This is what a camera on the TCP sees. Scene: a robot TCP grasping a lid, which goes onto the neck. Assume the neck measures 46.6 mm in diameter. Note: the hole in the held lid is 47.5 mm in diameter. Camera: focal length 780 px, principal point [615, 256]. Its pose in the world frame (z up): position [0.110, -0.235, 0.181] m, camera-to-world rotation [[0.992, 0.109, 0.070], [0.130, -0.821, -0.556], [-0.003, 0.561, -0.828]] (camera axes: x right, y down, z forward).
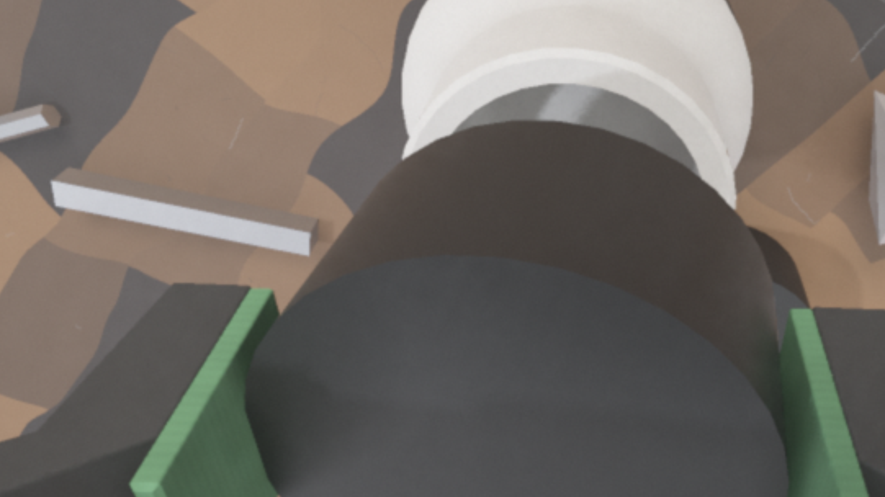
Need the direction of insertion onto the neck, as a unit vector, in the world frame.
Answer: [0.00, 0.00, -1.00]
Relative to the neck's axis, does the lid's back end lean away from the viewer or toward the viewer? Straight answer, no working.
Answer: Away
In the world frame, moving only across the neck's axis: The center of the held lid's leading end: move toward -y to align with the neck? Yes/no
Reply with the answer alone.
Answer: No
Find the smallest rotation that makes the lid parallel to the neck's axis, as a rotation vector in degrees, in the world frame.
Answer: [-2, 7, 0]
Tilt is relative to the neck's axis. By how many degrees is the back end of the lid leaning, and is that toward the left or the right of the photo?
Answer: 7°, toward the left.
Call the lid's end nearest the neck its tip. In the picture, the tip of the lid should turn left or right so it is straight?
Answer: left
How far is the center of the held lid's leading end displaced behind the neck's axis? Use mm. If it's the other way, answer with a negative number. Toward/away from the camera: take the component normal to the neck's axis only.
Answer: 4
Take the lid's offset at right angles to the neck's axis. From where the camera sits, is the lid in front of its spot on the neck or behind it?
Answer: behind
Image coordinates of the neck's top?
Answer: [567, 214]
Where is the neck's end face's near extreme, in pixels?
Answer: [583, 59]
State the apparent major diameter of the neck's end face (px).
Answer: 326 px
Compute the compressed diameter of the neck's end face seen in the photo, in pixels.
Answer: 278 px
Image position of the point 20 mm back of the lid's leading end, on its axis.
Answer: [521, 440]
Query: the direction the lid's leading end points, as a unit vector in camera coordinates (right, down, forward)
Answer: [0.12, -0.57, 0.81]
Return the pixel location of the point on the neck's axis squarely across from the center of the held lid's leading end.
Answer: [559, 291]
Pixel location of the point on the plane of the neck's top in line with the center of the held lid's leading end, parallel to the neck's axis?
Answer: [565, 236]
